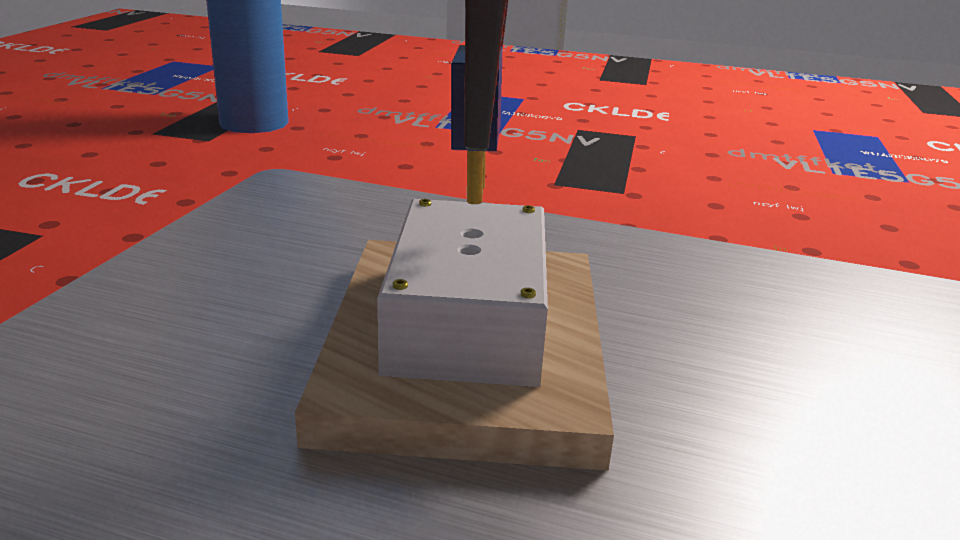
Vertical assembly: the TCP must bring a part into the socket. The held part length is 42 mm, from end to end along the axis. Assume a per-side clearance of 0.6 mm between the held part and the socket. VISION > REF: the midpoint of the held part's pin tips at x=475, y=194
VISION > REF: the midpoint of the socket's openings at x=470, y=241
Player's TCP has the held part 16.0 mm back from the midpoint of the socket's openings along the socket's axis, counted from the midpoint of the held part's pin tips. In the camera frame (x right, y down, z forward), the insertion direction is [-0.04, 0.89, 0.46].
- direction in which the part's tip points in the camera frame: [-0.02, 0.89, 0.45]
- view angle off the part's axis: 69 degrees
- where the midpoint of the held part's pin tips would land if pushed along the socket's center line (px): x=473, y=241
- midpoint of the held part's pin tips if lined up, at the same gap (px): x=472, y=194
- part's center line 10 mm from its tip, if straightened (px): x=477, y=163
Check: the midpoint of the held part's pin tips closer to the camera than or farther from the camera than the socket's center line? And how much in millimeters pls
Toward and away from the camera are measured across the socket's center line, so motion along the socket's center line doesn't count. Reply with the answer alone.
0.0 mm
